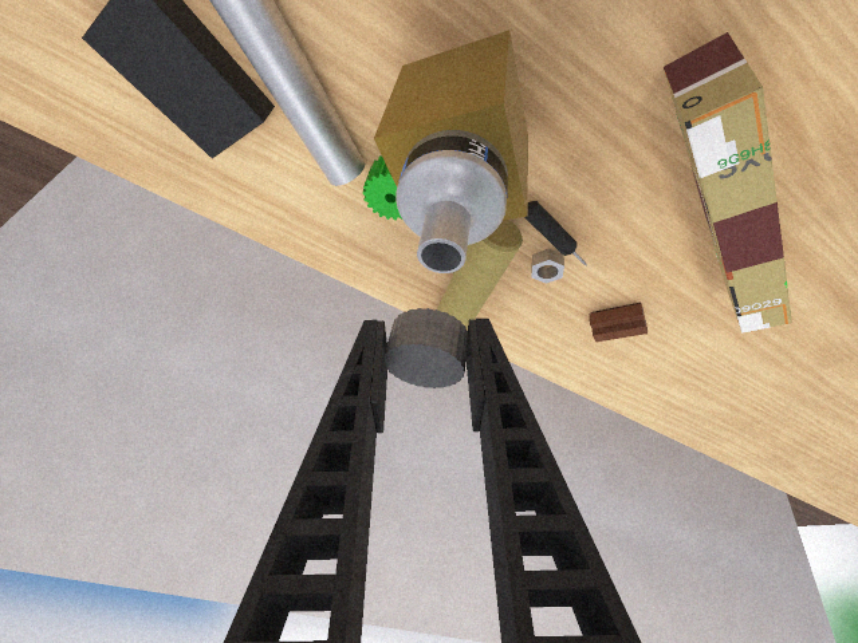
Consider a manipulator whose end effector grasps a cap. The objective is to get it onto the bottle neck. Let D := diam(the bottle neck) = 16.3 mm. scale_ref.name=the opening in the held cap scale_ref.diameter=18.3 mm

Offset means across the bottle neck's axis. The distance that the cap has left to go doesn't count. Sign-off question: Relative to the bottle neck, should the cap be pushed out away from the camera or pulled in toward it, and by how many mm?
In toward the camera, 4 mm

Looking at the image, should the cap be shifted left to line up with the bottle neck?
Yes

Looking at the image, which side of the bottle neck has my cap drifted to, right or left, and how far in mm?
Right, 1 mm

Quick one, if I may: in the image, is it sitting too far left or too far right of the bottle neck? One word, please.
right
